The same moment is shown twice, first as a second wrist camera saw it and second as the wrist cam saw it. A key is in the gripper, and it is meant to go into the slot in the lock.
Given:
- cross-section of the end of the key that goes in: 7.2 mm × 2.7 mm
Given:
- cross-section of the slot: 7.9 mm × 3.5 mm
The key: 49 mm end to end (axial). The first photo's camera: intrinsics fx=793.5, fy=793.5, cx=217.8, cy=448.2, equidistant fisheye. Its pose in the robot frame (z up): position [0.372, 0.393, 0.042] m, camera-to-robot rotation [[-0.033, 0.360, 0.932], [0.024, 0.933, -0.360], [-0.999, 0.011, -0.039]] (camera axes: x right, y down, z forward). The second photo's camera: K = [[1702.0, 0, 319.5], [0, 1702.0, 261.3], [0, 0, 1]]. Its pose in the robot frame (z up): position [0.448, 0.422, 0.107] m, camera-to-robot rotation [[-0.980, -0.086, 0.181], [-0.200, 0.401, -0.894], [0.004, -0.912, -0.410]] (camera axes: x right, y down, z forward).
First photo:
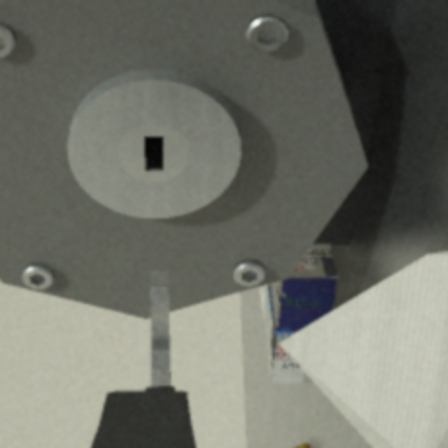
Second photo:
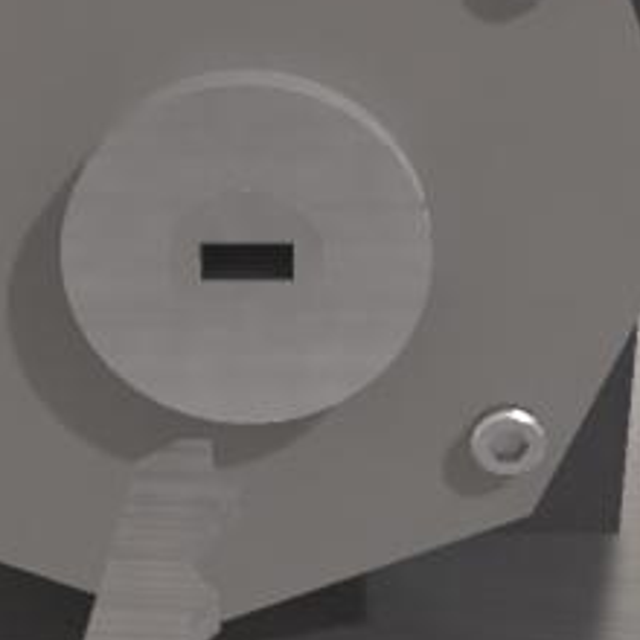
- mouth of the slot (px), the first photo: (154, 153)
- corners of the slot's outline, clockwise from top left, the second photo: (199, 242), (293, 243), (293, 280), (200, 280)
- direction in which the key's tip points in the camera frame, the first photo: [-0.05, -0.87, 0.48]
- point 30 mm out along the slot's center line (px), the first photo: (149, 266)
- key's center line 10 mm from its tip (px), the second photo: (176, 540)
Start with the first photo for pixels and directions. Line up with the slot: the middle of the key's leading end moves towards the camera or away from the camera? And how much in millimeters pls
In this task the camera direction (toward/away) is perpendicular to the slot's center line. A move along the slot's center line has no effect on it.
2 mm towards
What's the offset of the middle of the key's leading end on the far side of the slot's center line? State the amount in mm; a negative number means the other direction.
+2
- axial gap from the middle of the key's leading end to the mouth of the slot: 29 mm
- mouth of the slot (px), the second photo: (246, 261)
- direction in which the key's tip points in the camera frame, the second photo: [0.06, -0.43, 0.90]
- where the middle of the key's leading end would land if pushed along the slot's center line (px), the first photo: (162, 164)
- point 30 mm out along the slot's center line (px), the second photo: (233, 441)
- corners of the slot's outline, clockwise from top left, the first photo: (143, 136), (163, 135), (164, 170), (145, 170)
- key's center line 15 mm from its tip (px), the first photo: (160, 352)
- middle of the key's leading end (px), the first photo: (159, 275)
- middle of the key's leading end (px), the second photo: (196, 456)
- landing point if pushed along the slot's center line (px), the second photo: (216, 278)
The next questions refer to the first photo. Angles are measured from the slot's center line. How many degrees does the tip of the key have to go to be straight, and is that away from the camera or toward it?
4°, away from the camera
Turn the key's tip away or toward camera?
away
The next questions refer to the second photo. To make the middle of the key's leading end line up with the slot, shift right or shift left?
right
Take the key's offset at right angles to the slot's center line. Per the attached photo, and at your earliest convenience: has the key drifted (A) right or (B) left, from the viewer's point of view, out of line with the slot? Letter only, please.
B
